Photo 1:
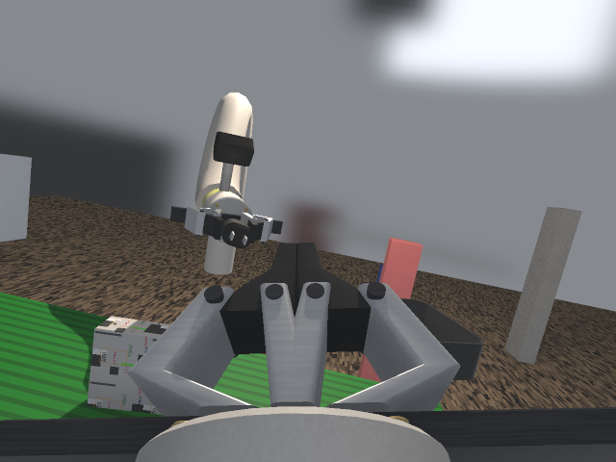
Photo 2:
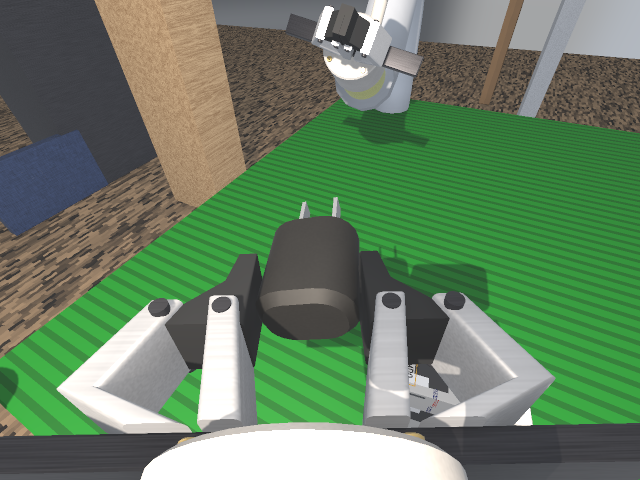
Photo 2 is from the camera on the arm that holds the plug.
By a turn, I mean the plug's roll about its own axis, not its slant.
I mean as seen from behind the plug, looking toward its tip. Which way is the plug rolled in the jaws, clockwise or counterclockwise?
Counterclockwise
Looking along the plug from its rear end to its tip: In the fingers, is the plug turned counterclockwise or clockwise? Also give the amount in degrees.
Counterclockwise, 13°
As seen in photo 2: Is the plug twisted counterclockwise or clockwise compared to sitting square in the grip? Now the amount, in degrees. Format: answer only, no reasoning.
Counterclockwise, 13°
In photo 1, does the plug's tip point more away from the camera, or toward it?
Toward
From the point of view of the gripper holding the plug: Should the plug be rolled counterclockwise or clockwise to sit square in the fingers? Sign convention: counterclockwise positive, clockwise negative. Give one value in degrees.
-13
